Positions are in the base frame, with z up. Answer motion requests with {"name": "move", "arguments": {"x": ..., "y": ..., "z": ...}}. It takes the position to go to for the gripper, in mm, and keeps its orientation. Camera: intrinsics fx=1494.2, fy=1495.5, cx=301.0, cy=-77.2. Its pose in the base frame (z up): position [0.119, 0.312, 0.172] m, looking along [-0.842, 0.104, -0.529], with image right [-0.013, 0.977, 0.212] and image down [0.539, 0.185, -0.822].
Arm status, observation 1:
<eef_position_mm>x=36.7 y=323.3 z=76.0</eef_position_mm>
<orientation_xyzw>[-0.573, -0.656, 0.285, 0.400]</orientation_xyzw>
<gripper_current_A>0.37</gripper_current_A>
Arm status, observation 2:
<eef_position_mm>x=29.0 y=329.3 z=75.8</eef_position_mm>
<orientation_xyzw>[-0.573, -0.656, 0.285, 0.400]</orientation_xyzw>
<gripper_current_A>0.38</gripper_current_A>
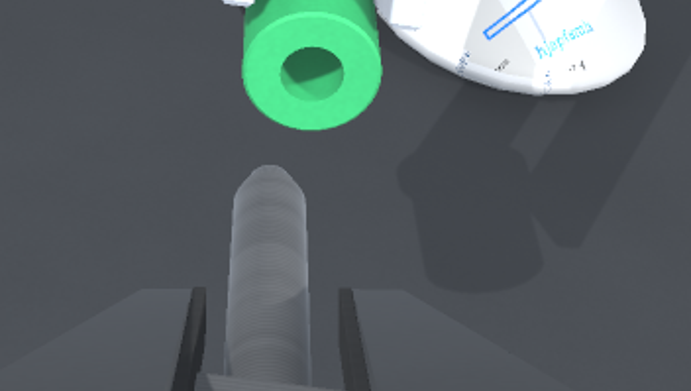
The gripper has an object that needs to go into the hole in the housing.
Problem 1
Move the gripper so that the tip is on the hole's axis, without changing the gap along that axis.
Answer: {"name": "move", "arguments": {"x": 29.0, "y": 334.1, "z": 75.8}}
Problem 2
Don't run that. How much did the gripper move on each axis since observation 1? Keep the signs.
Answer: x=-7.7 y=6.0 z=-0.2
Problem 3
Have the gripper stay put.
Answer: {"name": "move", "arguments": {"x": 29.0, "y": 329.3, "z": 75.8}}
